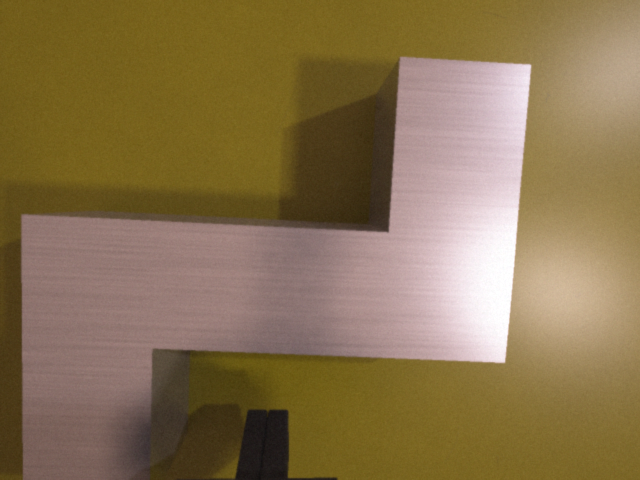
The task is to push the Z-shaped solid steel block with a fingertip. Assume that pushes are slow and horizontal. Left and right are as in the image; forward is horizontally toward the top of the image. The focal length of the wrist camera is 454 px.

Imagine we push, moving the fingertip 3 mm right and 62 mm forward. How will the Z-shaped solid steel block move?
It slides along with almost no turn.

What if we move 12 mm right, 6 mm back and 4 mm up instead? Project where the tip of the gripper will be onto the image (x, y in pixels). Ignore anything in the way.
[313, 460]
